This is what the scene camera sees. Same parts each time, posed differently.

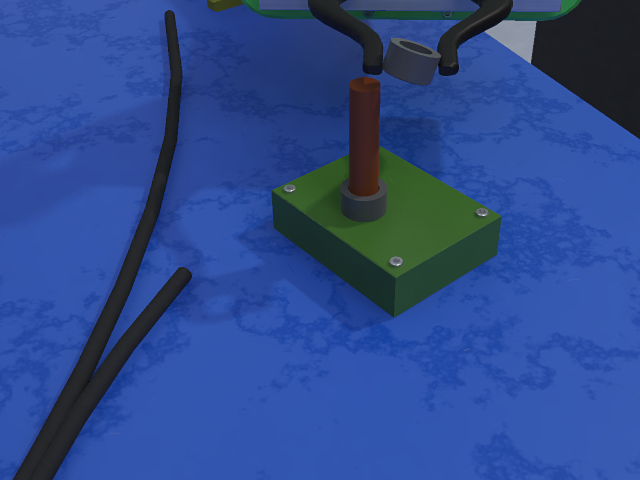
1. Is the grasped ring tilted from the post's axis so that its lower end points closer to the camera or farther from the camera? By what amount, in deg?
Closer, 13 degrees
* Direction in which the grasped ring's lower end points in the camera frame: [-0.29, 0.86, 0.42]
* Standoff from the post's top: 6 mm

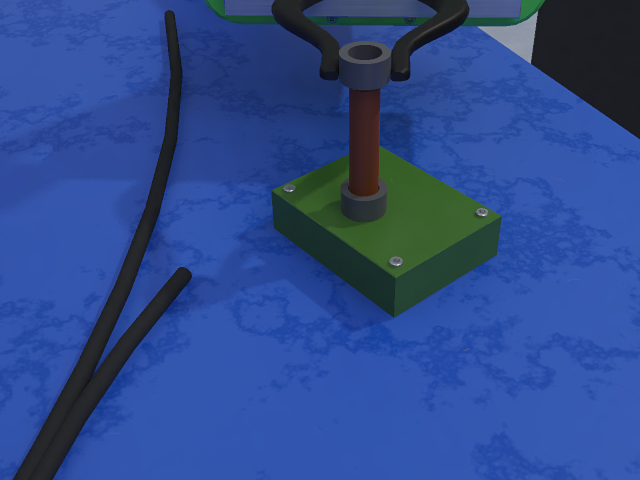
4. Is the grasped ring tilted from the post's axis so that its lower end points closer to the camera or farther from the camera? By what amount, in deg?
0 degrees
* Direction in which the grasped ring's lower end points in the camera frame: [0.02, 0.79, 0.61]
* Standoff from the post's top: 2 mm

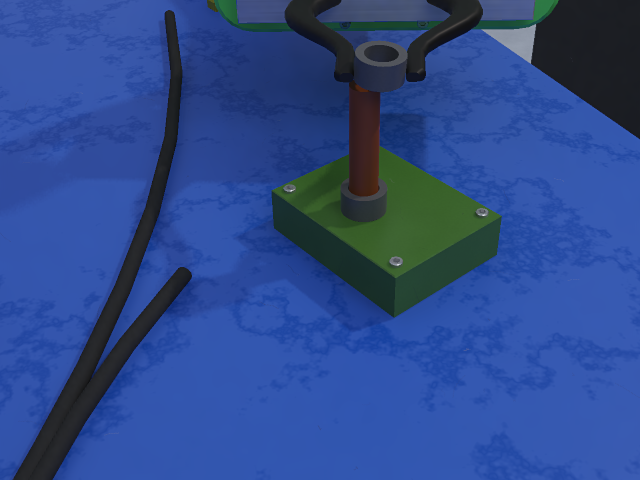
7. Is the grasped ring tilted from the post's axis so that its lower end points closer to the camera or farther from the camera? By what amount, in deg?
Farther, 3 degrees
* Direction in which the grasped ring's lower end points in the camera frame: [-0.03, 0.75, 0.66]
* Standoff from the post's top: 2 mm

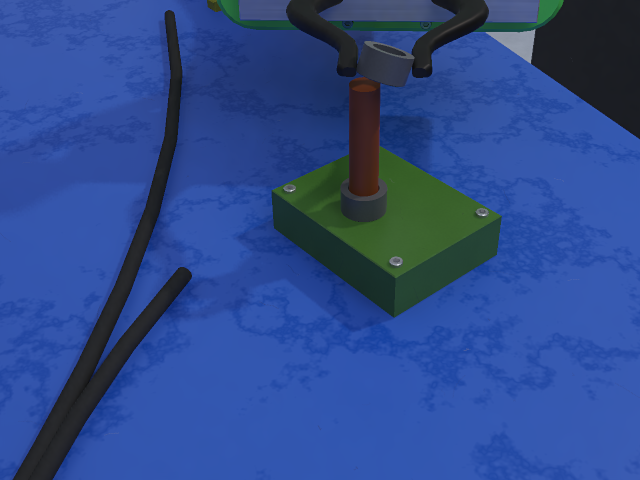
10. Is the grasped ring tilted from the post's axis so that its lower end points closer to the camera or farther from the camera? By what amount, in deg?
Closer, 15 degrees
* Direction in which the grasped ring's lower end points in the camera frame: [-0.28, 0.88, 0.38]
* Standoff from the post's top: 5 mm
